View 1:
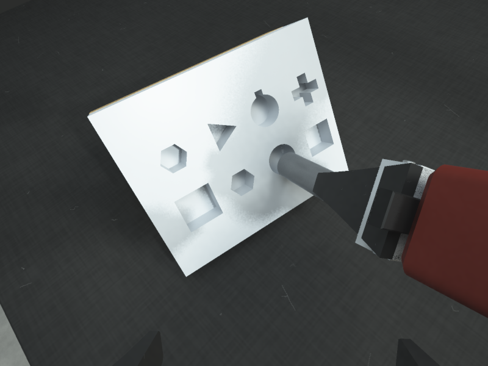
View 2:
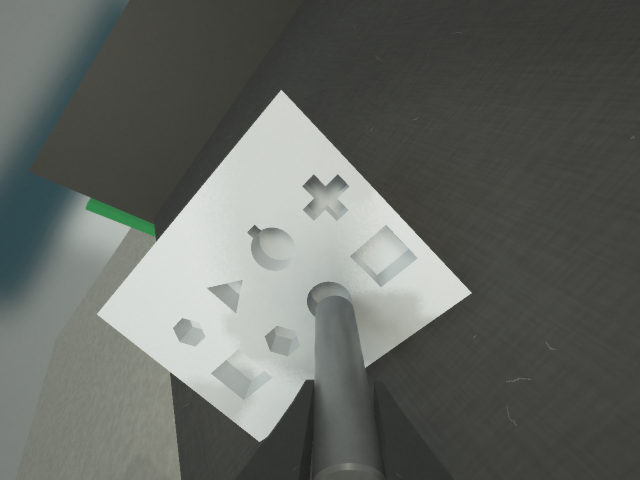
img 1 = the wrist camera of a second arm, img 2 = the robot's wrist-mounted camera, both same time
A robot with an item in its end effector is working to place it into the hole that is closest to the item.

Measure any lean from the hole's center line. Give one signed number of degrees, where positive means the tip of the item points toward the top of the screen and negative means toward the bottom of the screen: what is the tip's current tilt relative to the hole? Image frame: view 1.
5
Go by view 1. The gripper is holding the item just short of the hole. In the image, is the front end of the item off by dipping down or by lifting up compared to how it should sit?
up
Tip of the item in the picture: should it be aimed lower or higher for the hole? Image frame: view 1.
lower
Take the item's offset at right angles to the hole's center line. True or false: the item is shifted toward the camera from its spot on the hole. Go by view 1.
False
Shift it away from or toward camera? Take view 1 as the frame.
Toward
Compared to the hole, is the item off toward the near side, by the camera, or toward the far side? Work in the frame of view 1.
Toward the far side, 2.7 mm.
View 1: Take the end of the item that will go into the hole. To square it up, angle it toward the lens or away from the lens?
Away from the lens
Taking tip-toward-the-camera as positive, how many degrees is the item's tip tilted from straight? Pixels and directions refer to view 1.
4 degrees
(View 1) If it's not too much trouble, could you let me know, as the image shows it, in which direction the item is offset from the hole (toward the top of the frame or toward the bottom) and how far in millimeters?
Toward the bottom of the frame, 2.1 mm
